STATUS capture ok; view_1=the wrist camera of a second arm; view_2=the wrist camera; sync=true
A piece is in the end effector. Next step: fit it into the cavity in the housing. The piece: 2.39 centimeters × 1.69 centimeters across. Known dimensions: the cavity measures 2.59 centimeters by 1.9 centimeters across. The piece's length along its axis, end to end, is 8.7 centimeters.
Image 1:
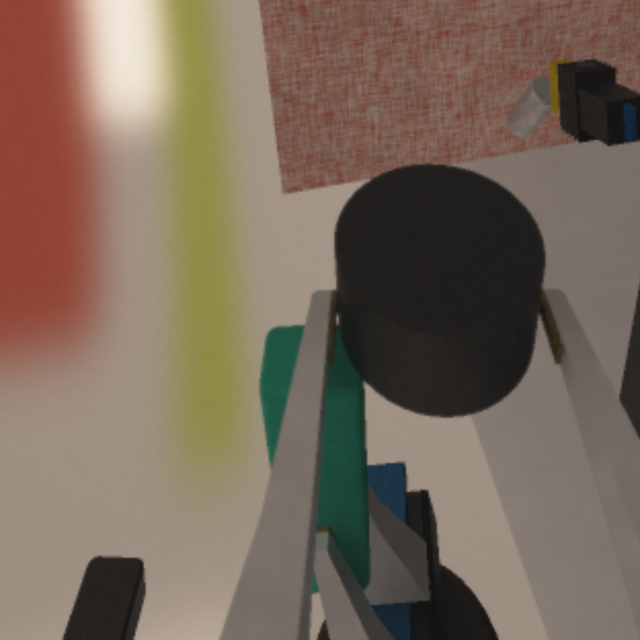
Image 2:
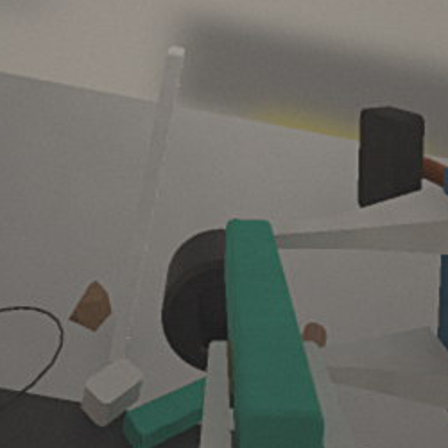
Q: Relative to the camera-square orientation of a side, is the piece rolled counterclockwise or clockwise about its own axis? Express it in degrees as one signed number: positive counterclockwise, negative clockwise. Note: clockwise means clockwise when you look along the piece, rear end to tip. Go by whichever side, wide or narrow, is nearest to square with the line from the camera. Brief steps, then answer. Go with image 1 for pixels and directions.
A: Across its tip, its midline runs from (265, 358) to (359, 354)
Square to the camera, that would run from (265, 364) to (359, 347)
So it's rolled about 8° counterclockwise
=> 8
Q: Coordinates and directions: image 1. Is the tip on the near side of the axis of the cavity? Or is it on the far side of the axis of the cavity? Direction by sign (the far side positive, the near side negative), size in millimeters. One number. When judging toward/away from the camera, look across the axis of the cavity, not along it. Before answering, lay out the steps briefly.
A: Image 1: tip at (312, 356), cavity at (435, 321)
Image 2: tip at (247, 248), cavity at (225, 321)
Let g be the gap along the axis, d the offset away from image 1's camera, and s the offset to the right in image 1
s ≈ -29.9 mm
In image 1 it looks 10.1 mm out along the axis: 0.6 g - 0.79 d - 0.12 s = 10.1
In image 2 it looks 9.7 mm across the axis (right is positive): -1.0 d - 0.06 s = 9.7
Solving: g = 0.4 mm, d = -7.9 mm
=> -7.9
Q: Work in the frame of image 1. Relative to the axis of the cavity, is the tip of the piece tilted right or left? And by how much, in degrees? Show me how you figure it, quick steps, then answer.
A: Tip at (312, 356)
50 mm back along its center line: (323, 480)
If it were straight, that would be at (323, 480)
The difference has a component of 0.0 px right
At about 3.7 px/mm, that's 0.0 / 3.7 = 0.0 mm
Its rear end leans asin(0.0 / 50) = 0° that way
=> 0°
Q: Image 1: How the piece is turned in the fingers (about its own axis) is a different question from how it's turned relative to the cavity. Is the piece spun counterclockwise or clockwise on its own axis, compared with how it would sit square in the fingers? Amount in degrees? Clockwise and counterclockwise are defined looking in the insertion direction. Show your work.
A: Across its tip, its midline runs from (265, 358) to (359, 354)
Square in the fingers, that would run from (266, 356) to (359, 356)
So it's rolled about 2° clockwise
=> Clockwise, 2°
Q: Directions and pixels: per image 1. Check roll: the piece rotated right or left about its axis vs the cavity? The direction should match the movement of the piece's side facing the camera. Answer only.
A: Right
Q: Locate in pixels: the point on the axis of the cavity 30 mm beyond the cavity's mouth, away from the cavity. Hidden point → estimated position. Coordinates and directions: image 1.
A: (432, 398)
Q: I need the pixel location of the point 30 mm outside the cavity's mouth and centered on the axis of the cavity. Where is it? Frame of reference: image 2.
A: (229, 382)
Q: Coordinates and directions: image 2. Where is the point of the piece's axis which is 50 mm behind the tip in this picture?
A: (262, 340)
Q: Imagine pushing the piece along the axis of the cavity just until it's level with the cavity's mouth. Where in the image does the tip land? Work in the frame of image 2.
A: (247, 248)
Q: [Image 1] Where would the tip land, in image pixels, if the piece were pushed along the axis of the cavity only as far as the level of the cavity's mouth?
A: (312, 355)
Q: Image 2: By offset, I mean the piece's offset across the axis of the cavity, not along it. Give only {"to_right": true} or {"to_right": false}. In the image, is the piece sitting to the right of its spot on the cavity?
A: {"to_right": true}
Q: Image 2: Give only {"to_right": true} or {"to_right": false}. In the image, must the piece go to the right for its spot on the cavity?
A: {"to_right": false}
